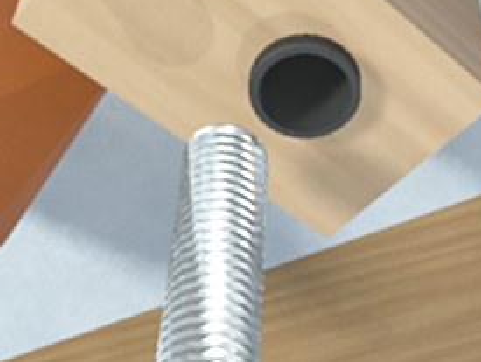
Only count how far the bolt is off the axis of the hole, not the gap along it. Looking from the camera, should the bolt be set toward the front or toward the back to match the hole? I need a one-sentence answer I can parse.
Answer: It should be set toward the front.
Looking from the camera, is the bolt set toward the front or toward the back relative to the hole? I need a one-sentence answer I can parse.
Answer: It is set toward the back.
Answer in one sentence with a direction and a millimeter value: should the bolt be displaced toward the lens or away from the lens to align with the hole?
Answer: It should be displaced 8 mm toward the lens.
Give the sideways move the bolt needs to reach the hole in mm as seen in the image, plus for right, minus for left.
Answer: +14 mm
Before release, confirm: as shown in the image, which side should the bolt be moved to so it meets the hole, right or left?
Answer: Right
